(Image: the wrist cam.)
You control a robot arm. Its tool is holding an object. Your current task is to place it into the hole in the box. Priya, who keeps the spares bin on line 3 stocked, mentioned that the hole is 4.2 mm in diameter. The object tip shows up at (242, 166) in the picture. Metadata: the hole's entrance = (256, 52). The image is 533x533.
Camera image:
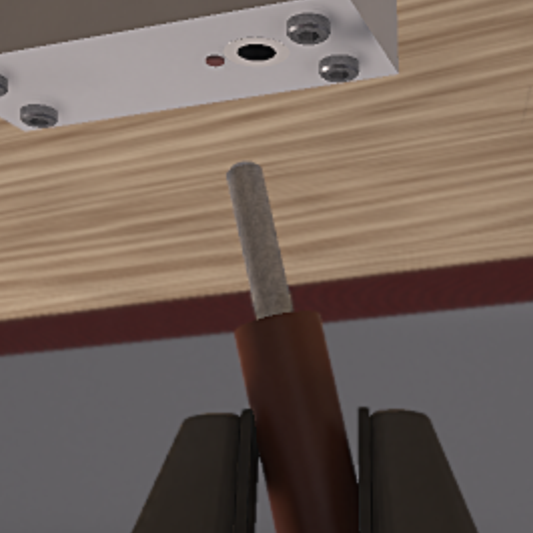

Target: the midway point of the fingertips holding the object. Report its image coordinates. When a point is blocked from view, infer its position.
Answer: (307, 426)

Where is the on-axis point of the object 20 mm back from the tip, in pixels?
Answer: (281, 342)

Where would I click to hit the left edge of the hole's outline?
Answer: (236, 51)

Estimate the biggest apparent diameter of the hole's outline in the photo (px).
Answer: 39

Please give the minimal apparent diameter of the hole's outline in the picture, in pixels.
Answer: 17

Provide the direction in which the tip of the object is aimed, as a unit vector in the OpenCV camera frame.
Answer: [-0.22, -0.96, 0.16]

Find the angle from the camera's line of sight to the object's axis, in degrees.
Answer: 68

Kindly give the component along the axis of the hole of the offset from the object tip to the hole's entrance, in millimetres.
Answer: 11.9

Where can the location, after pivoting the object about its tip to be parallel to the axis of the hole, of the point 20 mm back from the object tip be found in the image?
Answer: (243, 348)

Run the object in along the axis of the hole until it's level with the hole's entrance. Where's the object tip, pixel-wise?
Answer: (242, 62)

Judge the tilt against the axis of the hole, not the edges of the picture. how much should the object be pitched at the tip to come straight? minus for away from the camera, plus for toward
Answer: +3°

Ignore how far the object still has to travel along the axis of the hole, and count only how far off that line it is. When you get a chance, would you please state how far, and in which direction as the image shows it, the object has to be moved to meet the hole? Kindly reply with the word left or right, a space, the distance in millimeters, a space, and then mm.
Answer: right 1.5 mm

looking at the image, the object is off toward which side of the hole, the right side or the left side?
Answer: the left side

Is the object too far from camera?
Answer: Yes

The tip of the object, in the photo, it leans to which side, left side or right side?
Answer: left
